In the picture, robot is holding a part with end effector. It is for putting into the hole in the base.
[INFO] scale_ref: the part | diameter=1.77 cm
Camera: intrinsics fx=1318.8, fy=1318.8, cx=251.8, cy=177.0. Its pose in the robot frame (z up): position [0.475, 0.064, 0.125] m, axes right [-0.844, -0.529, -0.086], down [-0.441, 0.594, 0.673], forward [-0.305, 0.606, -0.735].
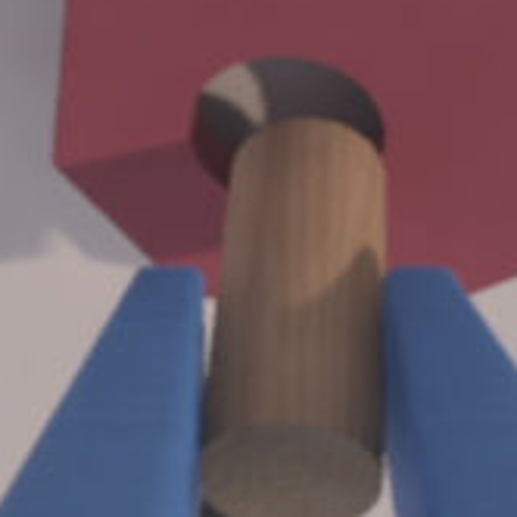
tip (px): [307, 176]
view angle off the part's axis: 42°

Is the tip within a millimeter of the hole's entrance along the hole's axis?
yes
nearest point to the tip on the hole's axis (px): [286, 136]
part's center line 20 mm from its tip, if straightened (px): [297, 303]
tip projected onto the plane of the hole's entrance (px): [307, 175]

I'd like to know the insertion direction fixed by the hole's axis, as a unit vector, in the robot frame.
[0.00, 0.00, -1.00]

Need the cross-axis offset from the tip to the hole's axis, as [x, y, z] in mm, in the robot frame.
[5.4, -3.7, 0.0]

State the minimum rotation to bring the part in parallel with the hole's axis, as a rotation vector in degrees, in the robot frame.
[0, 1, 0]

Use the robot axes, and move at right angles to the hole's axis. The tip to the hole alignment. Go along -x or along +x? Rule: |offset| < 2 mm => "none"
+x

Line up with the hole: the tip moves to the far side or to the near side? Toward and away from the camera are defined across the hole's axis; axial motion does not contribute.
near side

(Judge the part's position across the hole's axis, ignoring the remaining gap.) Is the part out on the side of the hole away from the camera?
Yes

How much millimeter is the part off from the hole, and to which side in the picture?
2.9 mm to the right

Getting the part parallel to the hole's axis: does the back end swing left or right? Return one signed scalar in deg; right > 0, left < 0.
-1
